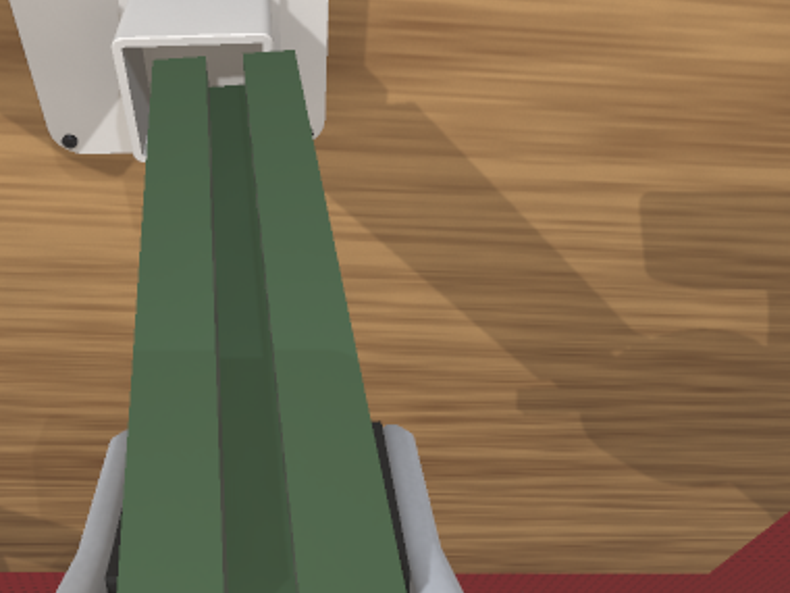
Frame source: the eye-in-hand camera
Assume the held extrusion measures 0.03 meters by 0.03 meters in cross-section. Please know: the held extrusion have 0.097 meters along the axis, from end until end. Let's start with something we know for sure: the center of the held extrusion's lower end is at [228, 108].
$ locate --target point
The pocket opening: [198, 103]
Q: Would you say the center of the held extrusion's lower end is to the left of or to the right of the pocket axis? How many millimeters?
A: Right, 7 mm

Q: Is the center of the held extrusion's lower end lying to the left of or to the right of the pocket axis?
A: Right

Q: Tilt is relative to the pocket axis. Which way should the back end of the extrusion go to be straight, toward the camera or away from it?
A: Toward the camera, by 5°.

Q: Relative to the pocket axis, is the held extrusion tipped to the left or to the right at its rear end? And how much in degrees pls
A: Right, 5 degrees

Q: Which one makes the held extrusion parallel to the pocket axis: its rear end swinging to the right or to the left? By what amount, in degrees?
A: Left, 5 degrees

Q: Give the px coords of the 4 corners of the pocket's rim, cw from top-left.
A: [121, 47], [262, 42], [267, 152], [142, 156]

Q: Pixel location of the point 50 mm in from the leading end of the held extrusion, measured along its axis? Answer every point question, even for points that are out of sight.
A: [242, 300]

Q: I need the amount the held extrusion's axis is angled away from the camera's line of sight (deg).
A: 41 degrees

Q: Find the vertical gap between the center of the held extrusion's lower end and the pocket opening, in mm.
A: 3 mm

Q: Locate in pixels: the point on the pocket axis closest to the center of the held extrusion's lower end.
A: [198, 110]

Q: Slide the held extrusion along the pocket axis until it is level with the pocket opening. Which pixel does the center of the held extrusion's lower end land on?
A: [229, 101]

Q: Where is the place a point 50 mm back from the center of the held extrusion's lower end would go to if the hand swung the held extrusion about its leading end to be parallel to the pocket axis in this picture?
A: [219, 283]
